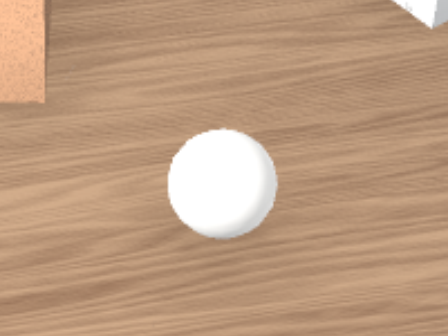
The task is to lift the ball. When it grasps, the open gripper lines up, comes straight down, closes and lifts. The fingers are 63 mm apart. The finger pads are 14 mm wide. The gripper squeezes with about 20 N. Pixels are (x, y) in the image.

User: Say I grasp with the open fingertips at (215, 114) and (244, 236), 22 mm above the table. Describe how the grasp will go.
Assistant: It's held firmly, and lifts cleanly.
